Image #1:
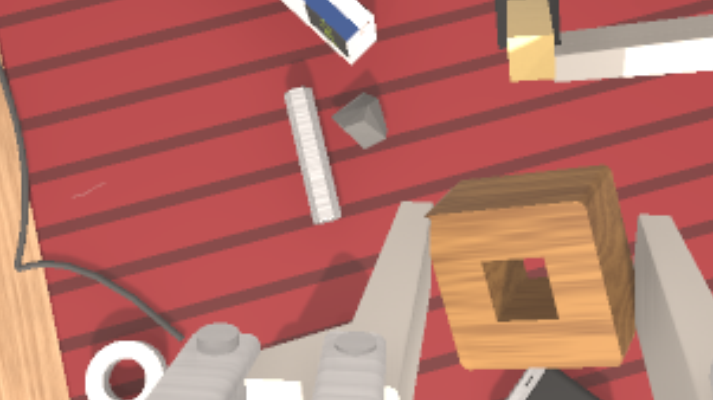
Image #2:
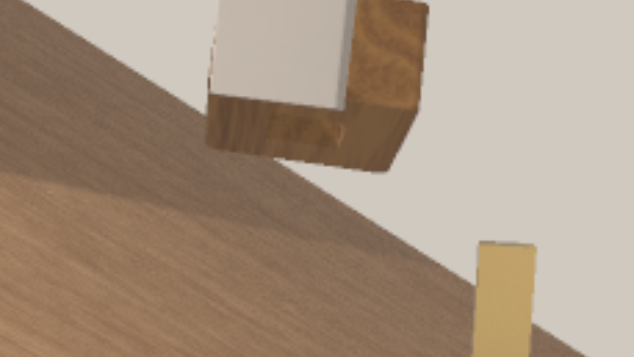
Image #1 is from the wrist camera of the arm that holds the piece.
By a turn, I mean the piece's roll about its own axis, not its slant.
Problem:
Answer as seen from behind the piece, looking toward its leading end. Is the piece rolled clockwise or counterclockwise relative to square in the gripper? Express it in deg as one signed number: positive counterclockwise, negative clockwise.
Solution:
17.9

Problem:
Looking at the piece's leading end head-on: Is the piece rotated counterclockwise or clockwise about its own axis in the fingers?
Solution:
clockwise

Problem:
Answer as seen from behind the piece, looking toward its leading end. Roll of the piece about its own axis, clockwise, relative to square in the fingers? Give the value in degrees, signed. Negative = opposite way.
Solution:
-17.9
